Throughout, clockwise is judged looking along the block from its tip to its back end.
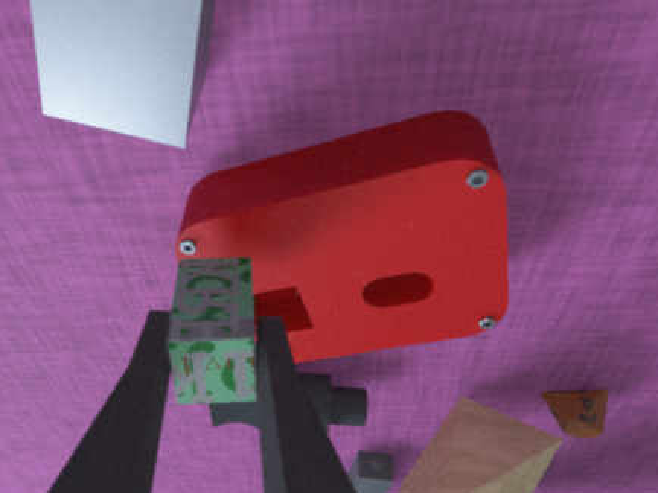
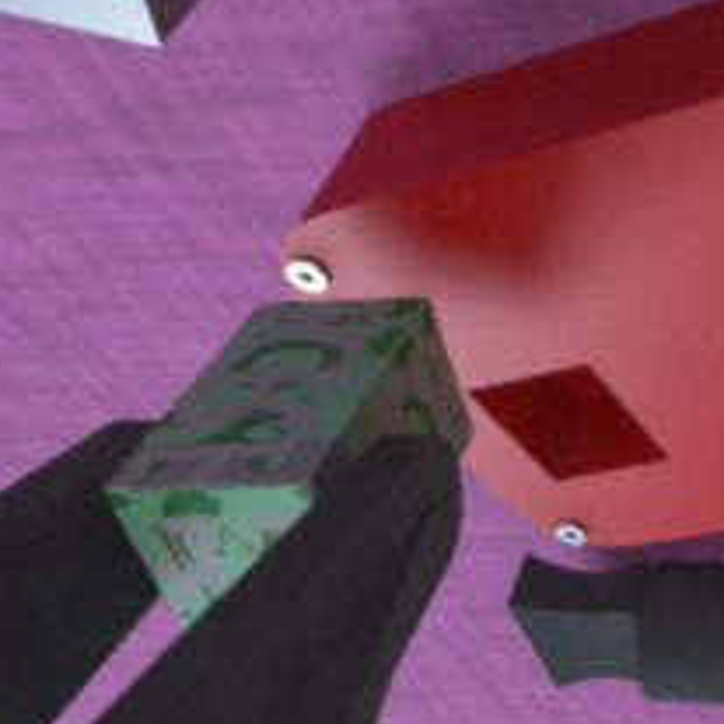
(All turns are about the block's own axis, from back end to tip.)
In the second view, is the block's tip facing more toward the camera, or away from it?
Away
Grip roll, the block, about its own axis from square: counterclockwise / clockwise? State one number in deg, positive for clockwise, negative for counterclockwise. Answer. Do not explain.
+6
